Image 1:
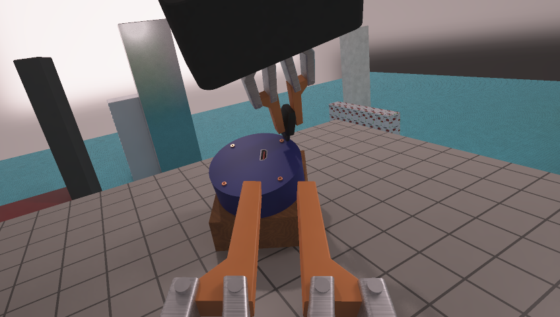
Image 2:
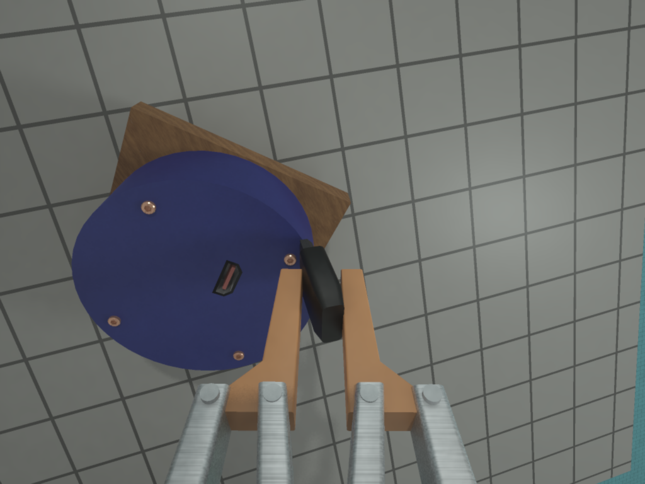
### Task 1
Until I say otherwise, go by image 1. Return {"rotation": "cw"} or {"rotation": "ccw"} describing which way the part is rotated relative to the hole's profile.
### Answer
{"rotation": "ccw"}

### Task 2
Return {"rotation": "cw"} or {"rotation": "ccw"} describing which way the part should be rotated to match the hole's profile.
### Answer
{"rotation": "cw"}

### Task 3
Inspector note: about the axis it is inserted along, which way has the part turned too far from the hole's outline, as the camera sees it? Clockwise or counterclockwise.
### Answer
counterclockwise

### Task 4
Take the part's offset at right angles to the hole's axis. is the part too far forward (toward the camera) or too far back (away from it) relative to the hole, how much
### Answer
too far back, 19.4 mm

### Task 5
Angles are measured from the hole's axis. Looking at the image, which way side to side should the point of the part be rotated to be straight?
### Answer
Right

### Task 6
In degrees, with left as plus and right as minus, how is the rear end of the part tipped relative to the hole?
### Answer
-12.4°

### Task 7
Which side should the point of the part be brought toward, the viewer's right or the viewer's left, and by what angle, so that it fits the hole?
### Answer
The viewer's right, 12.4°

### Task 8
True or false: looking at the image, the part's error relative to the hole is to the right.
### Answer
True

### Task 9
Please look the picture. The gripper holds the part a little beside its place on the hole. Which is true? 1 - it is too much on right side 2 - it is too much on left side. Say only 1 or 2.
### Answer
1

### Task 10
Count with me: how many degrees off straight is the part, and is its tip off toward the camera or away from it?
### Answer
2.4 degrees, away from the camera.
